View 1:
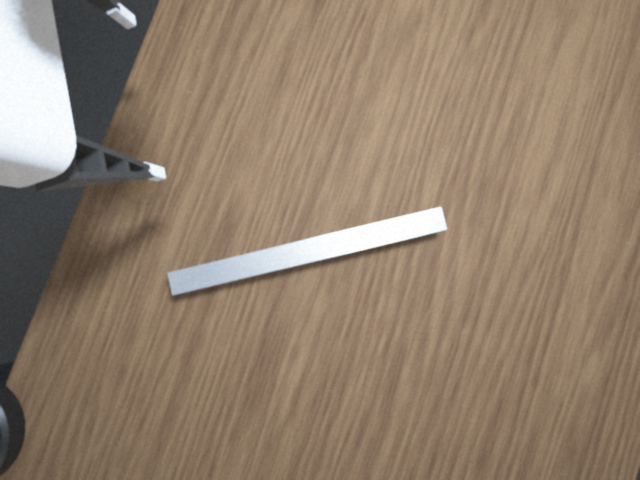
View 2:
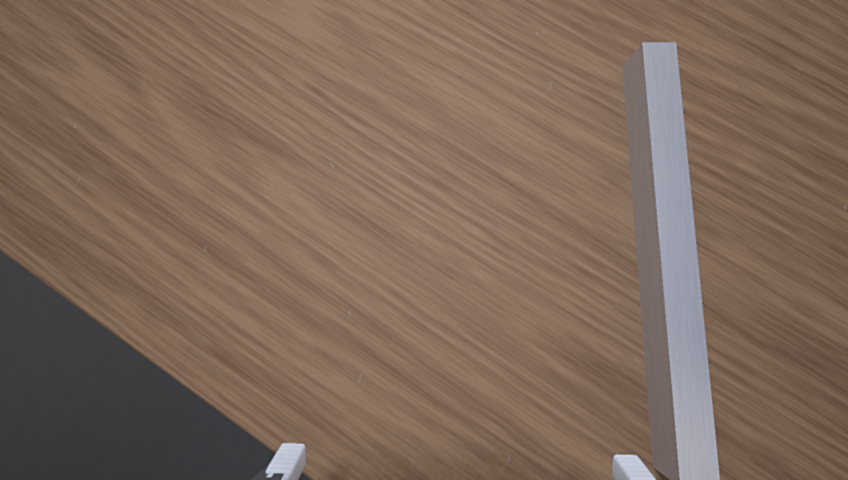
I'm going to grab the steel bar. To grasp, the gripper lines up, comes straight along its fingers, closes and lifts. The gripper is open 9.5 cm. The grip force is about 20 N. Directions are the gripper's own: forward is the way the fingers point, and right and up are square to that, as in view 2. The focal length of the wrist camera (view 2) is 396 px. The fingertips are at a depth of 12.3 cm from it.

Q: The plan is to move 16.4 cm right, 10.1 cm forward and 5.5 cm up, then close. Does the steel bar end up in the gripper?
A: No.

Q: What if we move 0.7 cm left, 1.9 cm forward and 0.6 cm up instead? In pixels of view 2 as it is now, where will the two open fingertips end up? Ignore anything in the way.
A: (303, 403) and (570, 411)
